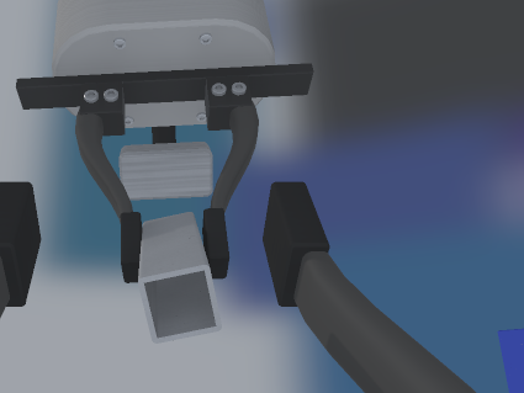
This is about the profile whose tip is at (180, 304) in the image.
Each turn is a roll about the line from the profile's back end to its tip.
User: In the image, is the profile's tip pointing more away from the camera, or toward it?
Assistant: toward

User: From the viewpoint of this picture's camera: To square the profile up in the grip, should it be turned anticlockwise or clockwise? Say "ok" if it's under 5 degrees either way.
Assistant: clockwise

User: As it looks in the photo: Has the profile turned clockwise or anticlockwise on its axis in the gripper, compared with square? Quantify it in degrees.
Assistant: anticlockwise, 10 degrees

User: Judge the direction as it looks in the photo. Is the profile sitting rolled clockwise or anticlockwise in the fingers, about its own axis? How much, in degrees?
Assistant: anticlockwise, 10 degrees

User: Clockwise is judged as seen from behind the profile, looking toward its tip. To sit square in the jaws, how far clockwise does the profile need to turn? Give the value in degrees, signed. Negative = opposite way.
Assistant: -10
